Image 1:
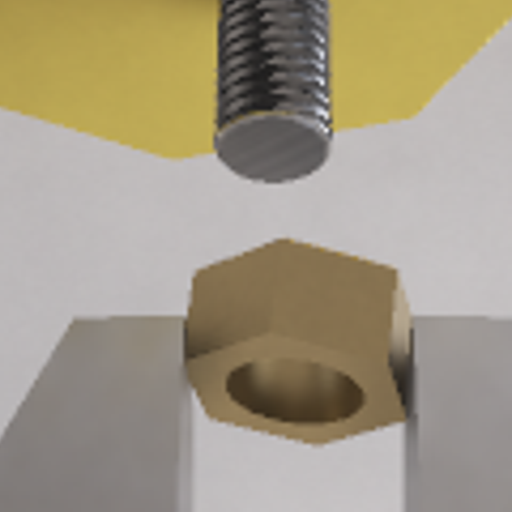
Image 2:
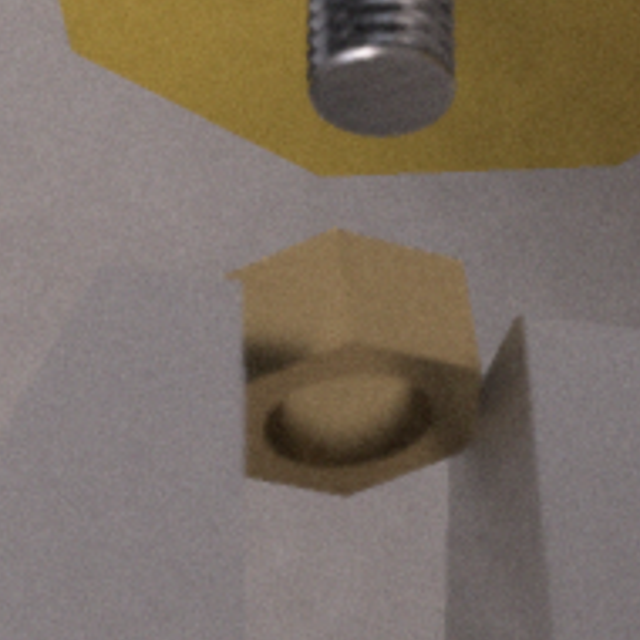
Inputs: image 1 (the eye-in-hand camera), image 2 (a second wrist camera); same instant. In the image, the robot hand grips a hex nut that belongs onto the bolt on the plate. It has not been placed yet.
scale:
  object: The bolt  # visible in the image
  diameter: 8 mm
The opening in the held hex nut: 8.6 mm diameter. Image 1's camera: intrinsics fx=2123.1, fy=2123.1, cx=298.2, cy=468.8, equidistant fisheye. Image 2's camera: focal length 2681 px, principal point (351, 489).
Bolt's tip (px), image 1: (273, 151)
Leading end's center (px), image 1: (307, 296)
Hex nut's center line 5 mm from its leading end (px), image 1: (298, 366)
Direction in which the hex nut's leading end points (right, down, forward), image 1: [0.11, -0.90, 0.42]
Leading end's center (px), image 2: (332, 309)
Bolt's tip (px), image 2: (381, 96)
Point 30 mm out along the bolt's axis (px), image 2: (385, 611)
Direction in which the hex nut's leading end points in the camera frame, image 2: [-0.12, -0.86, 0.49]
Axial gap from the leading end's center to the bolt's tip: 13 mm
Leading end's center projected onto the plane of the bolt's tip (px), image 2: (333, 108)
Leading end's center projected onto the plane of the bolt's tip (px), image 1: (306, 137)
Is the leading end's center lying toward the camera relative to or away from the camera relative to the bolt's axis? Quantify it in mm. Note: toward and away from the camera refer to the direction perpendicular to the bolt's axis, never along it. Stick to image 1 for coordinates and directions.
Toward, 2 mm
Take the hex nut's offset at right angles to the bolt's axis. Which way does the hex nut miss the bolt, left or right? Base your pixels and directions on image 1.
right
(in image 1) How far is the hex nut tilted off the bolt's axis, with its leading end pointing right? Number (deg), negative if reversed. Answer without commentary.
6.4
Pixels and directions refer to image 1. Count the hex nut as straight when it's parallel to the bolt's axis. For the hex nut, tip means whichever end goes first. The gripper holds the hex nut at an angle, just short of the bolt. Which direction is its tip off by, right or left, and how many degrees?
Right, 6.4 degrees
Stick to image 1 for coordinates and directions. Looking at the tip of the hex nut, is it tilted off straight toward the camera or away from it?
Toward
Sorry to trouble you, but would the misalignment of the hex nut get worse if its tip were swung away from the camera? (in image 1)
No
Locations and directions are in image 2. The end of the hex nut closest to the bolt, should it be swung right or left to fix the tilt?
It should be swung right.
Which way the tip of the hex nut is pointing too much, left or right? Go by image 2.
It points too much to the left.
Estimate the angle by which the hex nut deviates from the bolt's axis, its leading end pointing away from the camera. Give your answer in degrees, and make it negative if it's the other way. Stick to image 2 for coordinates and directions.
1.4
